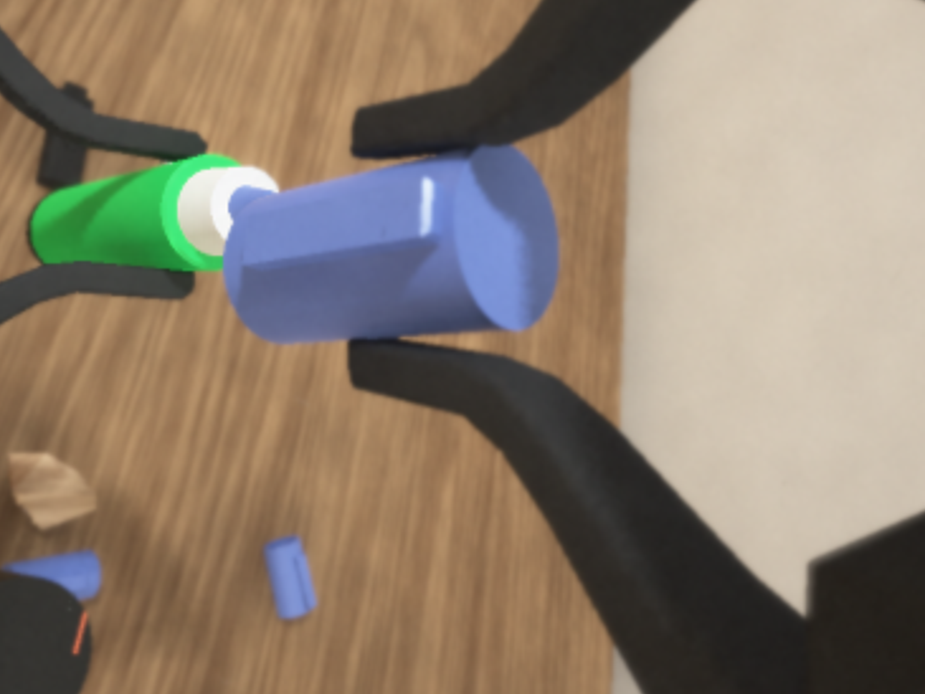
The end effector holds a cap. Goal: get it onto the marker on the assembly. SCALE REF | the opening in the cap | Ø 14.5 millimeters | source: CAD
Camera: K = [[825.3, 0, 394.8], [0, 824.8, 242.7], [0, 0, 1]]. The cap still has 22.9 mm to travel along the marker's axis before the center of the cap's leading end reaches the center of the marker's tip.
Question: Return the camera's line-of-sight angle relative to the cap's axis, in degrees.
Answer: 42°
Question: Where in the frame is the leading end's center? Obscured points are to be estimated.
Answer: (281, 269)
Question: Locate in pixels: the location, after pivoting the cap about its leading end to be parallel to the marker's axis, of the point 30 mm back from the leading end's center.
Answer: (477, 262)
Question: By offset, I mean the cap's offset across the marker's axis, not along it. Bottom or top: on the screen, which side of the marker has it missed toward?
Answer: bottom
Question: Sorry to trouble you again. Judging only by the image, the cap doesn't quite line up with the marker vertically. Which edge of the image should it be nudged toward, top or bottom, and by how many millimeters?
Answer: Top, 8.3 mm
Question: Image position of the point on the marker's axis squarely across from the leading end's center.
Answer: (372, 190)
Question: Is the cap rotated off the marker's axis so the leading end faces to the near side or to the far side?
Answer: Near side
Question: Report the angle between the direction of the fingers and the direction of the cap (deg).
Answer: 14°
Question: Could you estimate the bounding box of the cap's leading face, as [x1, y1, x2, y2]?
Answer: [221, 195, 334, 344]
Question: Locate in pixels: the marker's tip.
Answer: (271, 204)
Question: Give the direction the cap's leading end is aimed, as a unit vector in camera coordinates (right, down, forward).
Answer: [-0.76, 0.12, 0.64]
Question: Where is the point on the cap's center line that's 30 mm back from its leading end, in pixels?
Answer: (504, 236)
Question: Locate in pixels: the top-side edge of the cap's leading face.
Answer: (271, 195)
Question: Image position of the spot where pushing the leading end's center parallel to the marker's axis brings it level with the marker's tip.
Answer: (185, 272)
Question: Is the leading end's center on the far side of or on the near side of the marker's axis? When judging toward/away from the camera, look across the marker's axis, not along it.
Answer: Near side
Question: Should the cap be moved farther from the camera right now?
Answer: Yes
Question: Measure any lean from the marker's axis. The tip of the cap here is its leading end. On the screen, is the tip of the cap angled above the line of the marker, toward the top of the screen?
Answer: No
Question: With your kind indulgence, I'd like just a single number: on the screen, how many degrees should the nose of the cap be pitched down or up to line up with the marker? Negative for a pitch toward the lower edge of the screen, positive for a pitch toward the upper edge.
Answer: +4°
